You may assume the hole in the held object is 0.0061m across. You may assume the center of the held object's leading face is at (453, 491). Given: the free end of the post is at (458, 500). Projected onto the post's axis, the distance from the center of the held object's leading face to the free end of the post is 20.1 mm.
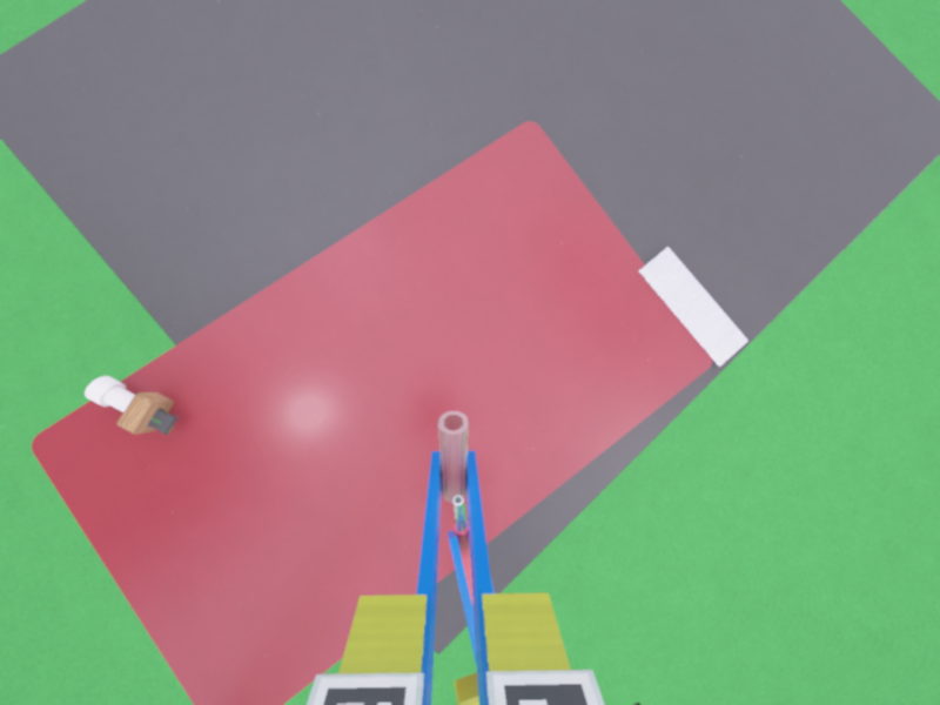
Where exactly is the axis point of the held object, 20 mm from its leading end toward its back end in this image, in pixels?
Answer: (453, 459)

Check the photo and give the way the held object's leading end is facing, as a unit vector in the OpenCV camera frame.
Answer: [0.00, 0.78, 0.63]

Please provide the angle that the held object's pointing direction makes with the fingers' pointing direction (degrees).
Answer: 64

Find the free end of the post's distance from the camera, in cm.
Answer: 16.6 cm

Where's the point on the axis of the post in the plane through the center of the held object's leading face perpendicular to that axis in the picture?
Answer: (455, 474)

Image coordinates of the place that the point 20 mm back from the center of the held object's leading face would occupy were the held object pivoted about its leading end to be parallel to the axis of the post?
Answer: (449, 461)

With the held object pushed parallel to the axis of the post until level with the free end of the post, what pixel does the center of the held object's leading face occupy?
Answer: (457, 516)

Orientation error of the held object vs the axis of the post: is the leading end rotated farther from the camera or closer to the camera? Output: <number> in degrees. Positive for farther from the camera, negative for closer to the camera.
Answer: -1

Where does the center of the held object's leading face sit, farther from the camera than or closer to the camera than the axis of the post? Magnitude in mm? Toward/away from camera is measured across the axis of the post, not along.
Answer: 6.7 mm closer

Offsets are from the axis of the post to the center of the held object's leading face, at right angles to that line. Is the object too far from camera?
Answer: No

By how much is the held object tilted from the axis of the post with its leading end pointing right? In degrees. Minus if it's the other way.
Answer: -4

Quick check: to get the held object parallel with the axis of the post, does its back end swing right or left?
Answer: Left
